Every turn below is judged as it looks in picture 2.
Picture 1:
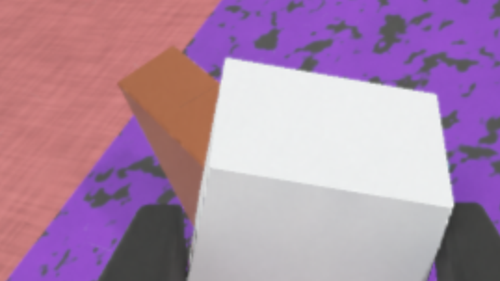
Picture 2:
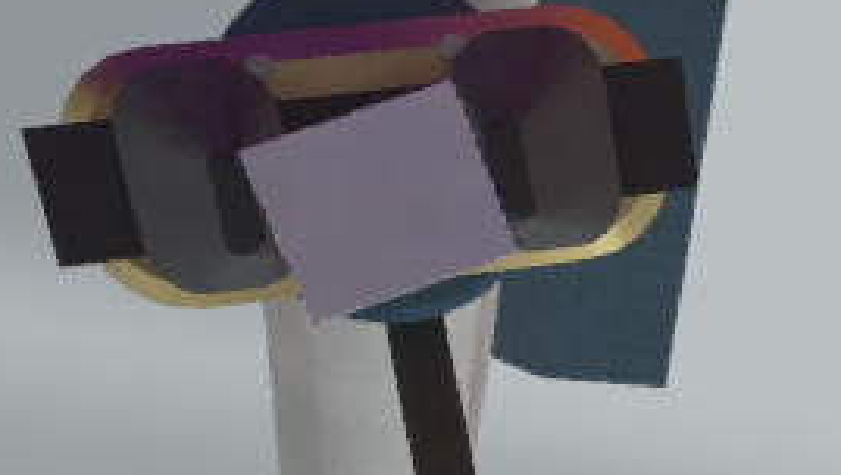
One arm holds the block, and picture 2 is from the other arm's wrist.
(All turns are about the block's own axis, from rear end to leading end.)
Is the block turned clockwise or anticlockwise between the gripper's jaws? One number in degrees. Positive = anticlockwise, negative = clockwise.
11.6

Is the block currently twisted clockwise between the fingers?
No
